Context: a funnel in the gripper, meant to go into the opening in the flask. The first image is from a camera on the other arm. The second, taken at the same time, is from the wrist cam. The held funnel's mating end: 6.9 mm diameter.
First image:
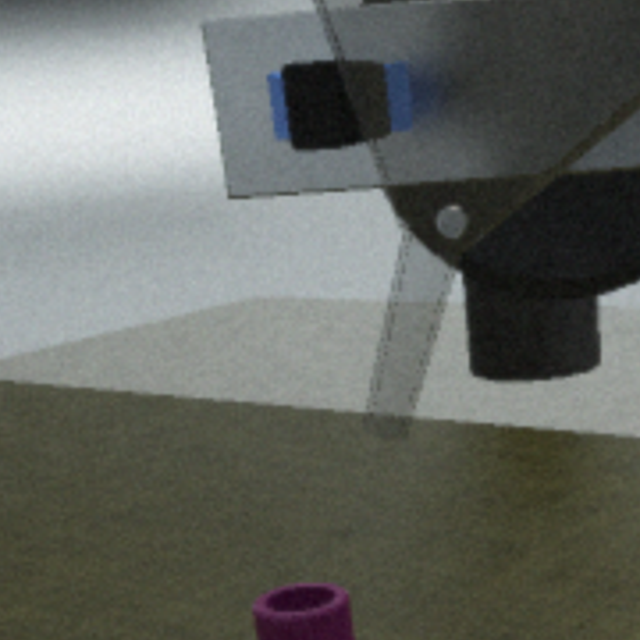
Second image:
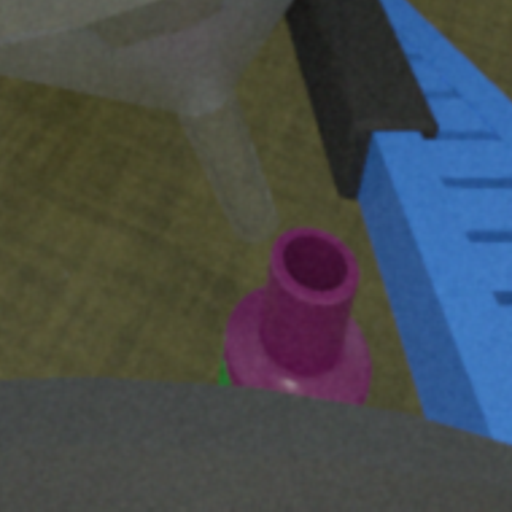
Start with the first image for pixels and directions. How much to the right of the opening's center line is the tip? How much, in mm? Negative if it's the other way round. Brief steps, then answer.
Tip at [384, 432], opening at [300, 598]
Gap along the axis ≈ 18.1 mm
Pushed straight in, it lands at [400, 572]
Its miss has a component of 102.9 px to the right
Scale that way ≈ 8.01 px/mm
Offset = 102.9 / 8.01 = 12.8 mm
So: 12.8
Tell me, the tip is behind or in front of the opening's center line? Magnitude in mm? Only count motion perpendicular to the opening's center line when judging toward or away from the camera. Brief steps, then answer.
The first image: tip at [384, 432], opening at [300, 598]
The second image: tip at [255, 222], opening at [314, 262]
Let g be the gap along the axis, d the offset away from the first image's camera, and s the offset to the right in the first image
s ≈ 12.8 mm
In the first image it looks 18.5 mm out along the axis: 0.94 g + 0.35 d - 0.01 s = 18.5
In the second image it looks 2.1 mm out along the axis: 0.62 g - 0.63 d - 0.46 s = 2.1
Solving: g = 18.0 mm, d = 5.0 mm
So: 5.0 mm behind
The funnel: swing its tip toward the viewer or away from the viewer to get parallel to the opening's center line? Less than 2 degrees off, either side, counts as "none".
Toward
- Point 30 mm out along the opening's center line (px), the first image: [262, 350]
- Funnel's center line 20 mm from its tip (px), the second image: [207, 106]
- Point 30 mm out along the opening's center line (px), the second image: [347, 101]
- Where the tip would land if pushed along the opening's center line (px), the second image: [241, 316]
